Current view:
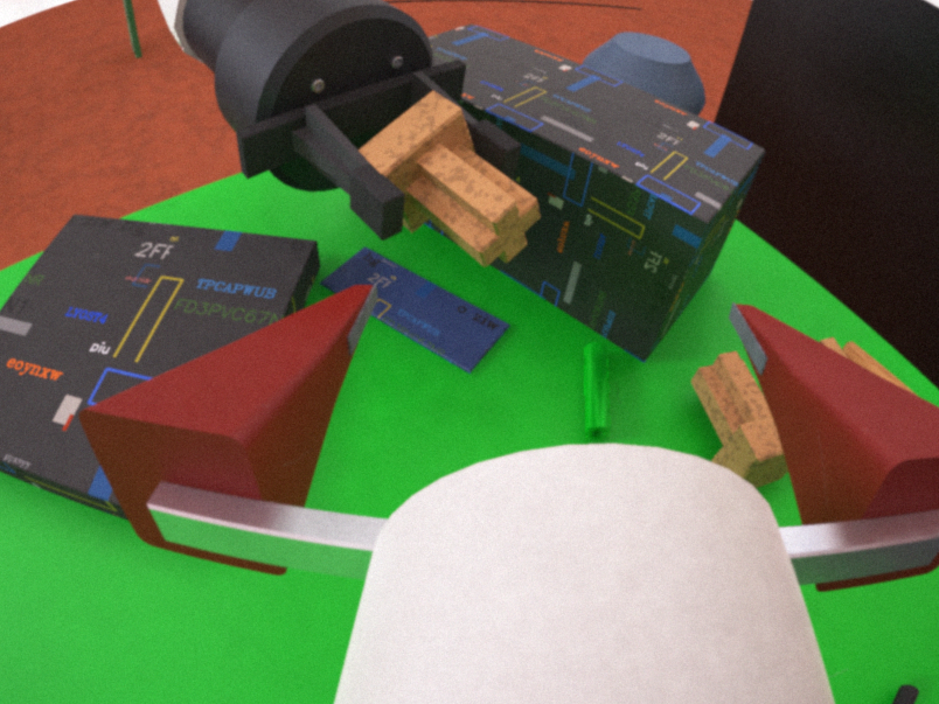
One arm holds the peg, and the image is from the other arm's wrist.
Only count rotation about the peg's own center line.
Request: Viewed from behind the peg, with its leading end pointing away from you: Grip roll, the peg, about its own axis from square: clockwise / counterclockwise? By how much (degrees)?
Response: Clockwise, 24°
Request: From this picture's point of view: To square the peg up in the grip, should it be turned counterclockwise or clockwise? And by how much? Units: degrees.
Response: Clockwise, 24°
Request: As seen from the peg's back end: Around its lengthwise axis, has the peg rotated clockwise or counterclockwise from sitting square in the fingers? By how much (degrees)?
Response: Clockwise, 24°
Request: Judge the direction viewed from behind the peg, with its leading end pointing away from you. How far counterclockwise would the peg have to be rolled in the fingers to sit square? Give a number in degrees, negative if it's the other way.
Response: 24
